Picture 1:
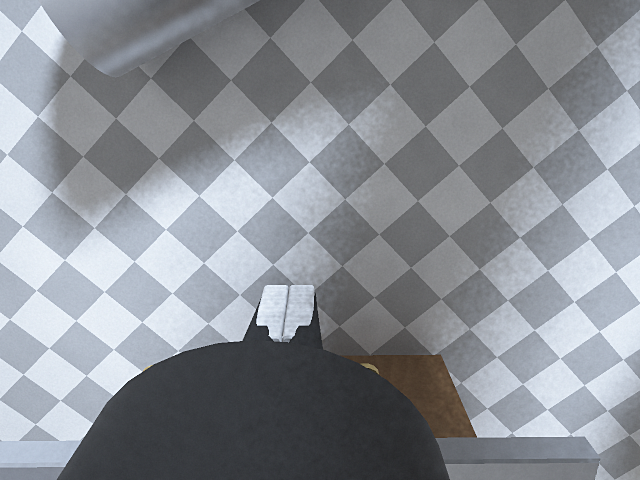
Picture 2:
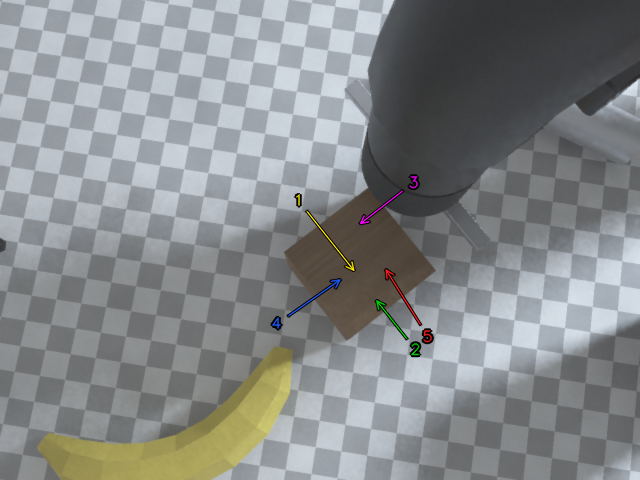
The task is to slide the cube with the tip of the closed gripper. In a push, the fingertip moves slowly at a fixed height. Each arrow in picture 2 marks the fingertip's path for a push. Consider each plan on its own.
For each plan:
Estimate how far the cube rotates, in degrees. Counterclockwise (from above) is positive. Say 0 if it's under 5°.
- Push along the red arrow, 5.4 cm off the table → 11
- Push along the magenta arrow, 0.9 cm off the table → 10
